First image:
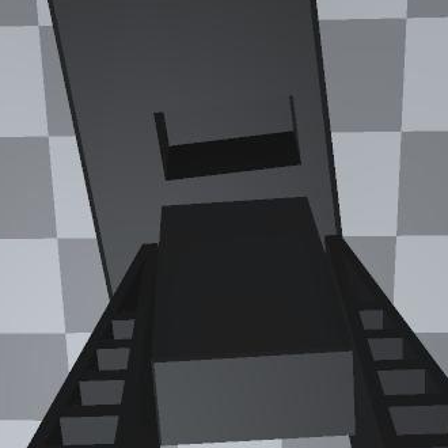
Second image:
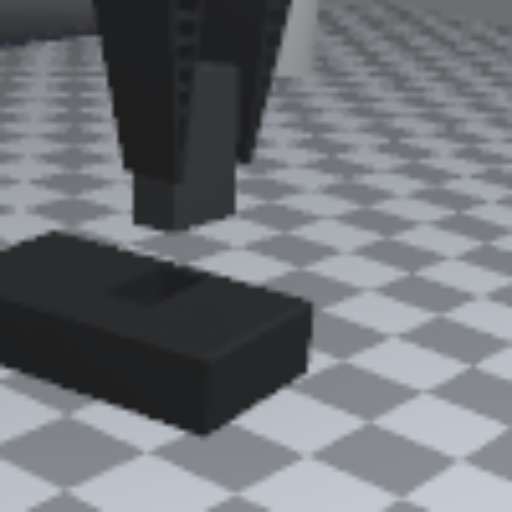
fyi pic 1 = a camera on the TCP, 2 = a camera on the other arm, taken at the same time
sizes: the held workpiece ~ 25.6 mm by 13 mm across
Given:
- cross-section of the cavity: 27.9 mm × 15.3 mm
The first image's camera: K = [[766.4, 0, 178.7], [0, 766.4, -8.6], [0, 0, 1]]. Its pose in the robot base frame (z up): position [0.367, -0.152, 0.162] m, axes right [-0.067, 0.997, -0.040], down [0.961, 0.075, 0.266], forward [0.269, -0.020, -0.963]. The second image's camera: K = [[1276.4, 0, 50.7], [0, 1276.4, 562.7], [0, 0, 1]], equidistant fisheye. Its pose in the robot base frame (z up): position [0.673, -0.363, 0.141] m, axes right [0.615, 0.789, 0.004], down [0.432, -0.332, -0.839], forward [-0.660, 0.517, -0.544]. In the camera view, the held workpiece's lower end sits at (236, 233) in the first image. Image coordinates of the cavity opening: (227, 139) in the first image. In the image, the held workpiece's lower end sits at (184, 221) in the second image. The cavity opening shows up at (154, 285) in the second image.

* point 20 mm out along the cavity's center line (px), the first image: (230, 190)
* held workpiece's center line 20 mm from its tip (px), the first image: (244, 301)
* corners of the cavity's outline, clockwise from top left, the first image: (153, 112), (292, 95), (301, 164), (165, 180)
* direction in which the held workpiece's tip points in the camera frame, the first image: [0.01, -0.21, 0.98]
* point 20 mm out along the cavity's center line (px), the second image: (157, 214)
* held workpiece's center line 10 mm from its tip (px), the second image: (185, 183)
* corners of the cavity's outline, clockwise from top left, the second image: (100, 292), (161, 266), (207, 279), (147, 306)
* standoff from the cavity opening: 20.2 mm
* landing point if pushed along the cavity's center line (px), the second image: (181, 293)
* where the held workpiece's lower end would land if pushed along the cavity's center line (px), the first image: (233, 177)
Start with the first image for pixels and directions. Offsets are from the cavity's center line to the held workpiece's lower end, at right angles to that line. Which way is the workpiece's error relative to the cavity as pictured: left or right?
Right
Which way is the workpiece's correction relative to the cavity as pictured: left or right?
Left
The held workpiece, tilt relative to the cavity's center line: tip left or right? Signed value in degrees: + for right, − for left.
-2
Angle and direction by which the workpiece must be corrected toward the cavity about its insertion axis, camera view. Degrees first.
4° counterclockwise
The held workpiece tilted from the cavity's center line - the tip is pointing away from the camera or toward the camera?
away
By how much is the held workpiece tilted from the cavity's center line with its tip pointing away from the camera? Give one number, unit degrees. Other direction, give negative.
3
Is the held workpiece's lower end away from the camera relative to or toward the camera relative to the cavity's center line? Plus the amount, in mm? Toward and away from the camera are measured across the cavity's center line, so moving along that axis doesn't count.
8.6 mm away
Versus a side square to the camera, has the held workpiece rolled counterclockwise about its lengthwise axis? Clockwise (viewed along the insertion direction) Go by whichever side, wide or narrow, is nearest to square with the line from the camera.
no
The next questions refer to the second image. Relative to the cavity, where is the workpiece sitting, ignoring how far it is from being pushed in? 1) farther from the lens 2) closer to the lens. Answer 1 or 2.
2
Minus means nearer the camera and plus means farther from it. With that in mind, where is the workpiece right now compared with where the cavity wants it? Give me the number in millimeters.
-4.9 mm
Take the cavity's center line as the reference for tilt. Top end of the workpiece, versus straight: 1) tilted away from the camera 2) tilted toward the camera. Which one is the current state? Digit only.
1
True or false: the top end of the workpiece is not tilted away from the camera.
False
